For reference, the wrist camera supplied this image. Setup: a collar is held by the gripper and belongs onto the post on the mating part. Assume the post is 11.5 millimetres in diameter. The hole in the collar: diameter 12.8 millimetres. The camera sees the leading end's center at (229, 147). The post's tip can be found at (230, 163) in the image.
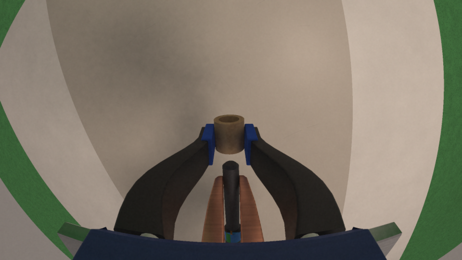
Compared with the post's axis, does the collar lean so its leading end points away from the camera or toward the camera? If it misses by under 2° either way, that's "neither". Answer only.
neither
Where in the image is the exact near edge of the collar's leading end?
(230, 154)
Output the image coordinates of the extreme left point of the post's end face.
(225, 163)
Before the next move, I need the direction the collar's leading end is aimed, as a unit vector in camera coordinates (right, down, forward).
[0.03, 0.93, 0.38]
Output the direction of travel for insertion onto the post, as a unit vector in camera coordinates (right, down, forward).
[0.03, 0.93, 0.38]
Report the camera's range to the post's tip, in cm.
13.9 cm
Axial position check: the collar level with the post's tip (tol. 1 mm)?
No
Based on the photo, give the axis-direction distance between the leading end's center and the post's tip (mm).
12 mm
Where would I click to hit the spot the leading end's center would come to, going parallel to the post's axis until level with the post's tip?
(230, 163)
